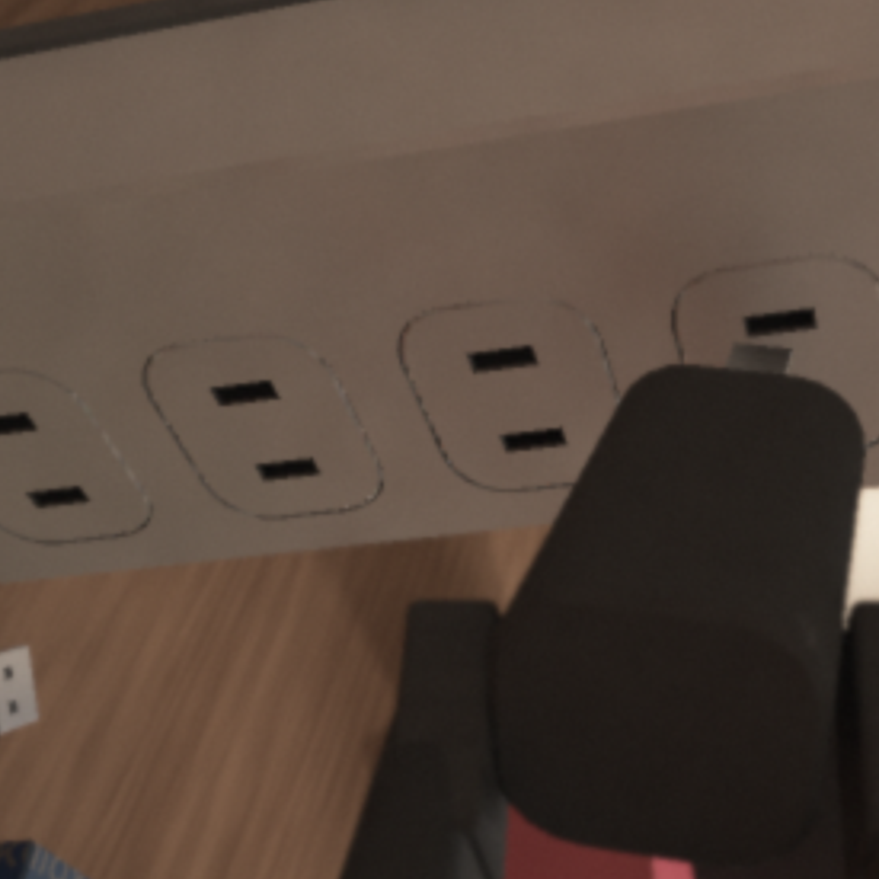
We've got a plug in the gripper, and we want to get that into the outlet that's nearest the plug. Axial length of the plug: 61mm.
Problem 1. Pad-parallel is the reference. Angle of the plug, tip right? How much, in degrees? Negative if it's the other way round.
+10
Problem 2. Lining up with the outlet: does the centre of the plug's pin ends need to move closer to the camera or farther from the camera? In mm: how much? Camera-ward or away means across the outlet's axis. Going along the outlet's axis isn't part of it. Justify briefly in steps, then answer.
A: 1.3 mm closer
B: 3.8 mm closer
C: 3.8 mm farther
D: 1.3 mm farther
Tip at (759, 404), outlet at (788, 366)
Gap along the axis ≈ 4.8 mm
Pushed straight in, it lands at (759, 376)
Its miss has a component of 9.1 px farther from the camera
Scale that way ≈ 6.79 px/mm
Offset = 9.1 / 6.79 = 1.3 mm
Final answer: A
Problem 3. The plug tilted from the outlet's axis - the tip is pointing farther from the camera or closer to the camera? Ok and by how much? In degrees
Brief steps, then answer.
If it were straight, the plug would be seen about 42° from end-on
It's seen about 24° from end-on
Its back end leans 42 - 24 = 18° closer to the camera, so its tip points farther from the camera
Final answer: farther, 18 degrees
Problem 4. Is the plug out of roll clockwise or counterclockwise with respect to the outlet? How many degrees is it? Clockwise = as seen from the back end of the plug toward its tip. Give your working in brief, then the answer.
Across its tip, its midline runs from (730, 401) to (787, 407)
Matched to the outlet, that would run from (731, 406) to (787, 402)
So it's rolled about 12° clockwise
Final answer: clockwise, 12 degrees
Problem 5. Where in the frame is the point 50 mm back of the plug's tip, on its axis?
(679, 656)
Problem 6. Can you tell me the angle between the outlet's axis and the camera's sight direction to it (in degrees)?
40 degrees
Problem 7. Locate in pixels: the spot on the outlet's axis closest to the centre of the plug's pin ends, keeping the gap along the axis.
(789, 395)
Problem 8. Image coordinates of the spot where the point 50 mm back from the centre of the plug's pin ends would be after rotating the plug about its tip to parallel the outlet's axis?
(755, 800)
